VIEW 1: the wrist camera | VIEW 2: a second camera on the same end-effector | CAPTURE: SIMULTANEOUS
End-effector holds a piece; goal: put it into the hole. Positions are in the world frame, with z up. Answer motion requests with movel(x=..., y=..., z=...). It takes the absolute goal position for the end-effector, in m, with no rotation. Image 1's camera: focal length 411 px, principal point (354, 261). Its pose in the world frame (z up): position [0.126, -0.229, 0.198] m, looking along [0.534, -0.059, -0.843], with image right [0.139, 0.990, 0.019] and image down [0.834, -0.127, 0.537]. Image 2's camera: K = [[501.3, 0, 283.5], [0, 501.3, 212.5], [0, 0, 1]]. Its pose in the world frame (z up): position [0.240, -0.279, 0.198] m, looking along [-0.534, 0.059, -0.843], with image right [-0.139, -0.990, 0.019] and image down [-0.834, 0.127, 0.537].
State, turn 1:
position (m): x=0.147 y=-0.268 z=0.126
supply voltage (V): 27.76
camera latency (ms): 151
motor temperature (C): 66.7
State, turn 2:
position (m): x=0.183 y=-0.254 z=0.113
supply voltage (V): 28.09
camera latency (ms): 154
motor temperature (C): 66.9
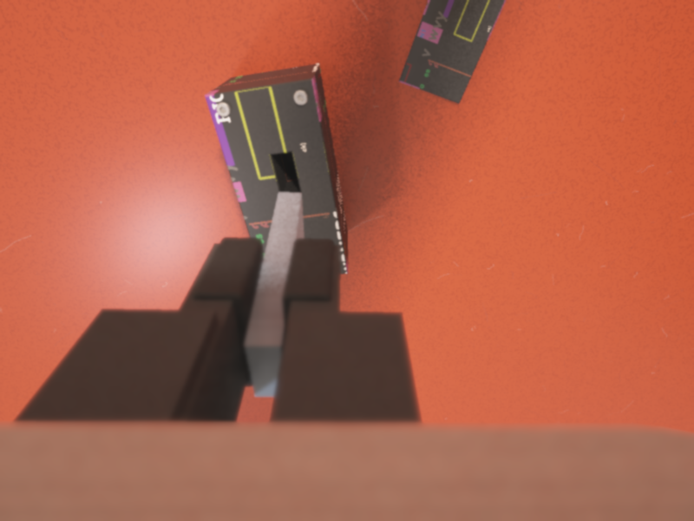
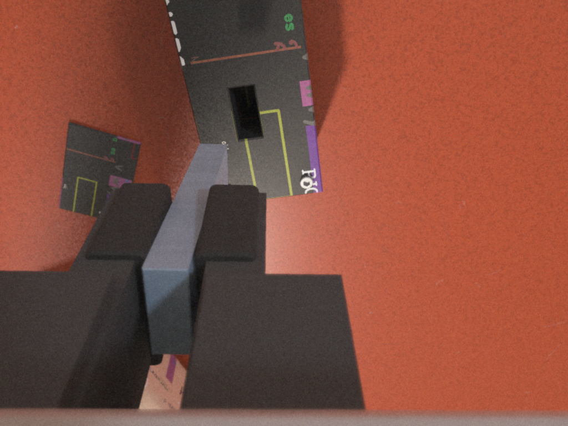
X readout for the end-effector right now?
0.183 m
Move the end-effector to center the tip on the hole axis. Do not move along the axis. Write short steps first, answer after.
Now at x=0.183 y=-0.254 z=0.113
Move by x=0.001 y=-0.007 z=0.000
x: 0.183 + 0.001 = 0.184
y: -0.254 - 0.007 = -0.261
z: 0.113 + 0.000 = 0.113
=> movel(x=0.184, y=-0.261, z=0.113)
